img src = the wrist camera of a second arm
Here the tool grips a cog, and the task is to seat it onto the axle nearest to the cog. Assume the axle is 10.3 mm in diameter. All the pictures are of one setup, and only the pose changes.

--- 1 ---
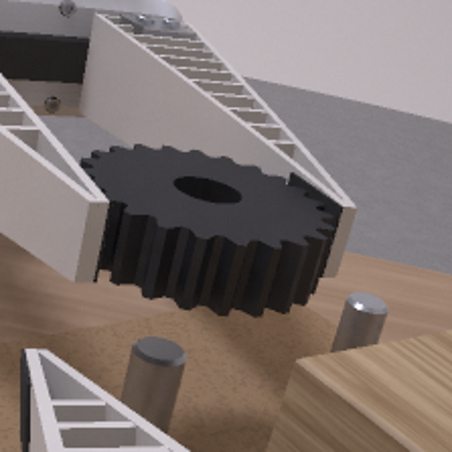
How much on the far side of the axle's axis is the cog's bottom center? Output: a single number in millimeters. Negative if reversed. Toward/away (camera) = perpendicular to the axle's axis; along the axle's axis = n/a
4.2
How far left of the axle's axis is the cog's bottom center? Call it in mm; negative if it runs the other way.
-1.9
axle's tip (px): (160, 348)
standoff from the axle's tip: 17.6 mm

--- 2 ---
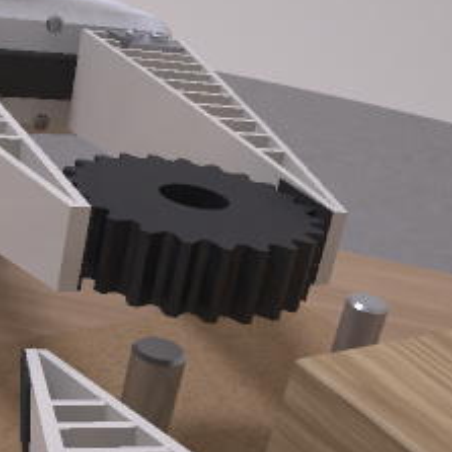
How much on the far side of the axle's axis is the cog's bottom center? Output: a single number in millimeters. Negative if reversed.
0.0
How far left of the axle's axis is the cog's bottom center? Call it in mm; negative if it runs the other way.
0.0
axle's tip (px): (160, 348)
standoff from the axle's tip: 17.1 mm

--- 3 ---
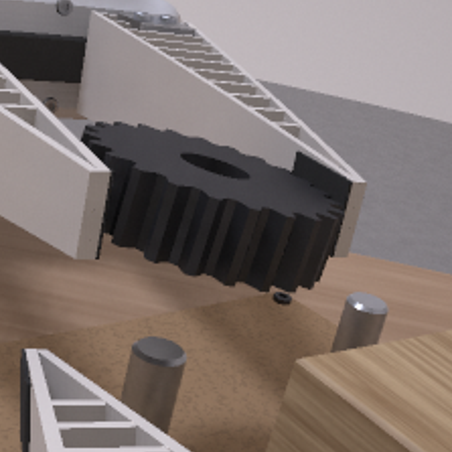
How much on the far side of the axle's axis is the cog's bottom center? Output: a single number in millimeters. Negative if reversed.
-1.0
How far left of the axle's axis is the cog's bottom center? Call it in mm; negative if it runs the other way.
-1.3
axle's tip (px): (160, 348)
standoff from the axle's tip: 23.2 mm

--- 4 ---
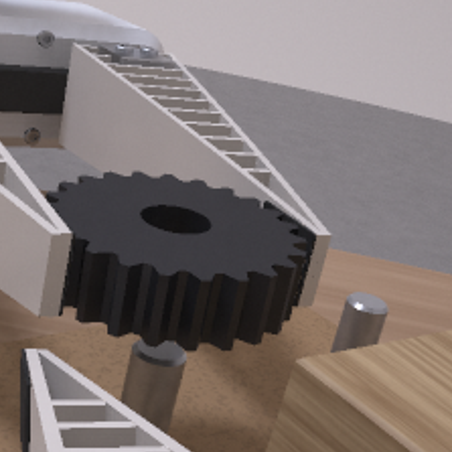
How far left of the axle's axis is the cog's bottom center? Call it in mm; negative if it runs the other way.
1.9
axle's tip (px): (160, 348)
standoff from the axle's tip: 12.8 mm

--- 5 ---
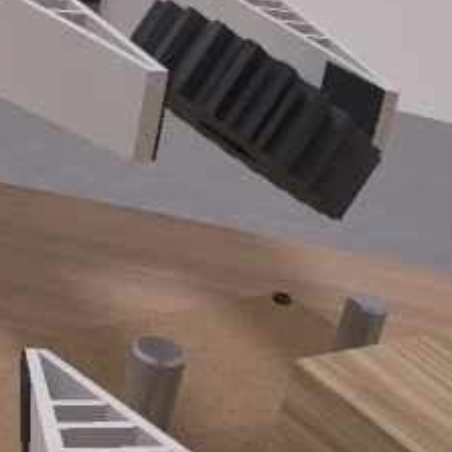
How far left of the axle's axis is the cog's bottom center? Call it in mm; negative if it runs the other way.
-3.5
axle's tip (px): (160, 348)
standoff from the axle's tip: 39.8 mm

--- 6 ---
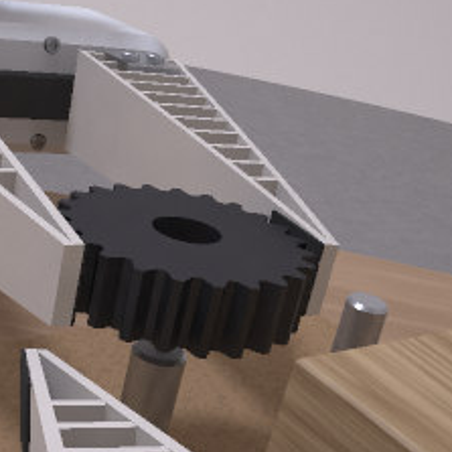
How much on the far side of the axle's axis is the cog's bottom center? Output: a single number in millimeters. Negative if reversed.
0.0
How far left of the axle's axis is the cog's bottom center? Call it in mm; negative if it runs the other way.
0.0
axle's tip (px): (160, 348)
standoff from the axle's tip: 11.0 mm

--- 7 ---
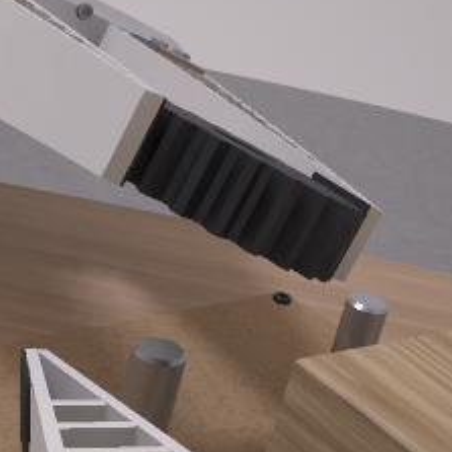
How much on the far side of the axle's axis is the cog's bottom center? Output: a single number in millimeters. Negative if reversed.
-4.7
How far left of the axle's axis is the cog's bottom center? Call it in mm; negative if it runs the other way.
-3.0
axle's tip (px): (160, 348)
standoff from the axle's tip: 28.9 mm

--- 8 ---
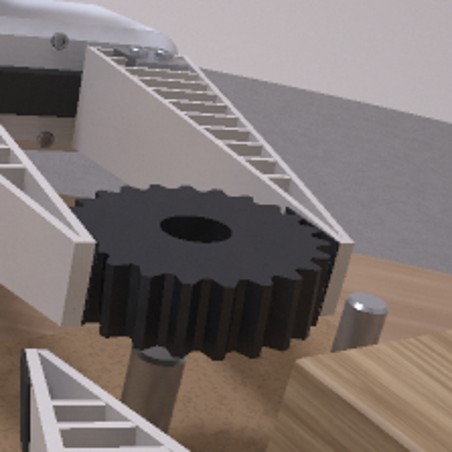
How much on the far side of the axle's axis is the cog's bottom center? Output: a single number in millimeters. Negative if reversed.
-3.2
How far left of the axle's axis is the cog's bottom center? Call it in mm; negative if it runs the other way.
-2.6
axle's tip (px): (160, 348)
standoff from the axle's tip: 12.8 mm
